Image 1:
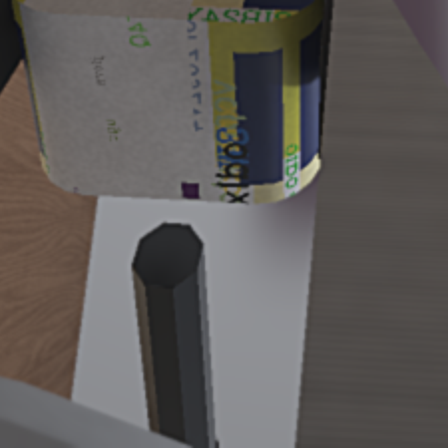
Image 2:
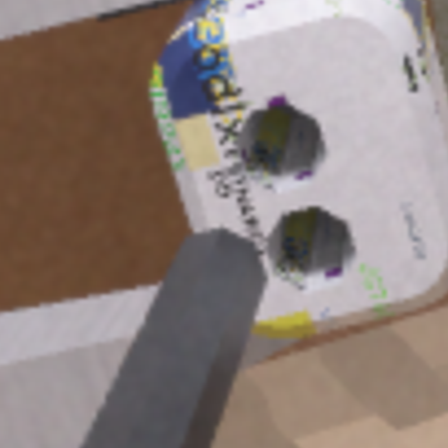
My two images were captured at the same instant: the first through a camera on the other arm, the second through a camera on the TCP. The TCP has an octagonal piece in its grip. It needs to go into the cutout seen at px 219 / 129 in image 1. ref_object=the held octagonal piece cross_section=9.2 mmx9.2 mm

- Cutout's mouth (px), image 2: (280, 148)
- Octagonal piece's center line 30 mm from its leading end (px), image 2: (164, 403)
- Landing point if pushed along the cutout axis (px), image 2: (235, 219)
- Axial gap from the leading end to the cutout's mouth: 16 mm
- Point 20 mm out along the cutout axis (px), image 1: (224, 226)
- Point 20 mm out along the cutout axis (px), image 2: (264, 208)
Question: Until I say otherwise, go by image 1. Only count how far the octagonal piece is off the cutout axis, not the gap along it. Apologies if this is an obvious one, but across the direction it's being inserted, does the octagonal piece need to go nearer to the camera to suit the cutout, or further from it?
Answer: further
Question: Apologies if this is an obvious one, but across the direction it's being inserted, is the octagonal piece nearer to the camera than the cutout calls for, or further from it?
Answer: nearer
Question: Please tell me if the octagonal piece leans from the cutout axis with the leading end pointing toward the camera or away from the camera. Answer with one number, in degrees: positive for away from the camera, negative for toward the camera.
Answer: 2
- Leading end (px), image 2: (219, 272)
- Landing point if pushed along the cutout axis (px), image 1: (159, 172)
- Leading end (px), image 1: (167, 253)
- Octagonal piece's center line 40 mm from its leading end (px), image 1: (183, 431)
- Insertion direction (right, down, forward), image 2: [0.02, -0.32, 0.95]
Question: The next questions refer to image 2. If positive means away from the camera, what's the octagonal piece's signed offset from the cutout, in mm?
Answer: +9 mm
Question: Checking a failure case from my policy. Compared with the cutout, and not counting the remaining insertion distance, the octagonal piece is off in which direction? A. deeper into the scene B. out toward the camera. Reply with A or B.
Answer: A
